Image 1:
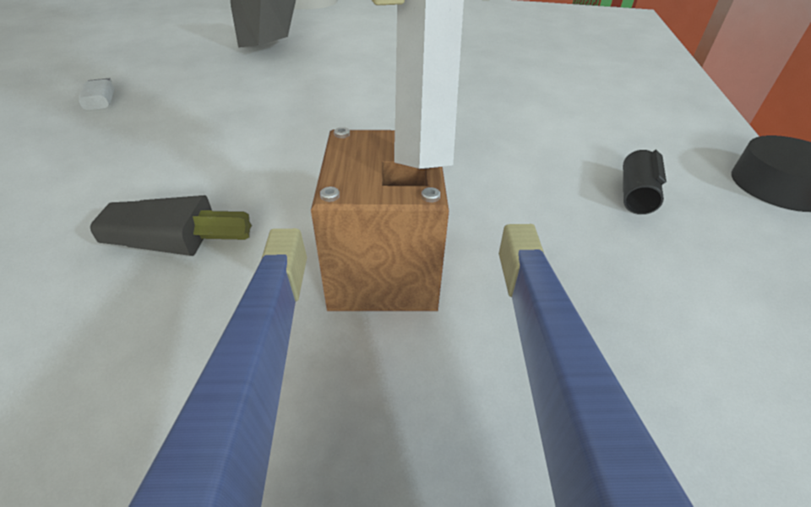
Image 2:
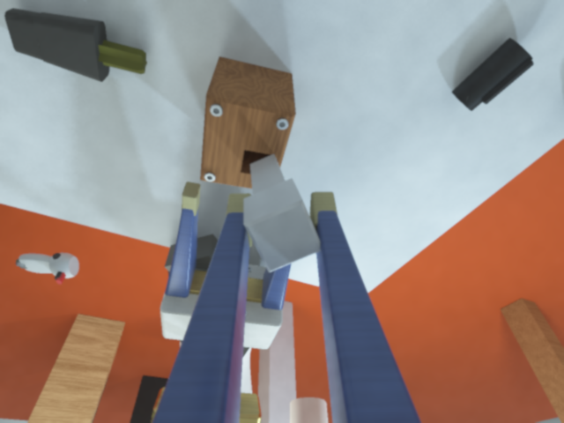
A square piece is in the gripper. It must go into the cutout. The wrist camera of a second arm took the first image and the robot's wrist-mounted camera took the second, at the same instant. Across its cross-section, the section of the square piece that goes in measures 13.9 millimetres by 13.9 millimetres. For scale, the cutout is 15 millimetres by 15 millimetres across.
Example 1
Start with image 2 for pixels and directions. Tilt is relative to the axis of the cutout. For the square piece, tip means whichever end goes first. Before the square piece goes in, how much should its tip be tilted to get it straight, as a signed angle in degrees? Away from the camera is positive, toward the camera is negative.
-22°
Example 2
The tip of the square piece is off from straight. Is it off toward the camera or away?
away
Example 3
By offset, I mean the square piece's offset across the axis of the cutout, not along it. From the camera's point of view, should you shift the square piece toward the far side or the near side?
The near side
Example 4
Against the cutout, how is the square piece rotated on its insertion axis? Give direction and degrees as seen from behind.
Anticlockwise 34°
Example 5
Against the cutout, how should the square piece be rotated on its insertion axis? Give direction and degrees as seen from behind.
Clockwise 34°
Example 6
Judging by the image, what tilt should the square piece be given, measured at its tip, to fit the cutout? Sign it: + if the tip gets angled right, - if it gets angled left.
4°
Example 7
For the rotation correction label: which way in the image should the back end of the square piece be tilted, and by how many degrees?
Left, 4°
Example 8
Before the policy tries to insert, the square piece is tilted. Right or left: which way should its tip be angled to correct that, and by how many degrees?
Right, 4 degrees
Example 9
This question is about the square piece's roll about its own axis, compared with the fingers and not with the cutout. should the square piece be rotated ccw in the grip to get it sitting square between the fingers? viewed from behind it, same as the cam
no
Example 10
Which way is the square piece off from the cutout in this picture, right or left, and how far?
Right, 6.1 mm
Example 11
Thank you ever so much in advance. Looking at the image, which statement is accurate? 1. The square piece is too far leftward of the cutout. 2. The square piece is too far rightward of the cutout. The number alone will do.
2
